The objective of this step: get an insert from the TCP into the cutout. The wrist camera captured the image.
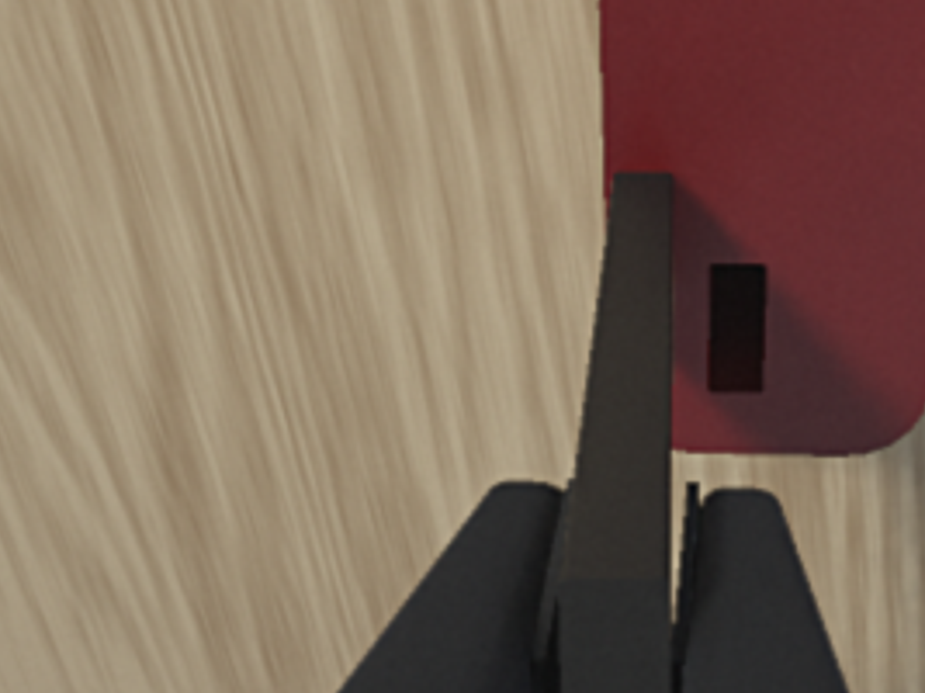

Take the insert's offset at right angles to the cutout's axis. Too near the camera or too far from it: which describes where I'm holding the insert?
Too near the camera.

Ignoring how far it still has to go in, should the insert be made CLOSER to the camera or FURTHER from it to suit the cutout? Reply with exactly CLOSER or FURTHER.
FURTHER

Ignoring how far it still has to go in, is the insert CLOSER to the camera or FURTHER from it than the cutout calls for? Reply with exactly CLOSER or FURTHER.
CLOSER

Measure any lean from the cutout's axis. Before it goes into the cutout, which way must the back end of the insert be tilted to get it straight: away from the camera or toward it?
The back end must be tilted 7° away from the camera.

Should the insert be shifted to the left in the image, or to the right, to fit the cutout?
It should be shifted to the right.

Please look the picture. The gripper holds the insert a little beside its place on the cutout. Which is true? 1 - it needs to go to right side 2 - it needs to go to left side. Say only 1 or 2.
1

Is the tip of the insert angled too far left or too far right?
Too far left

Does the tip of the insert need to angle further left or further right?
Further right
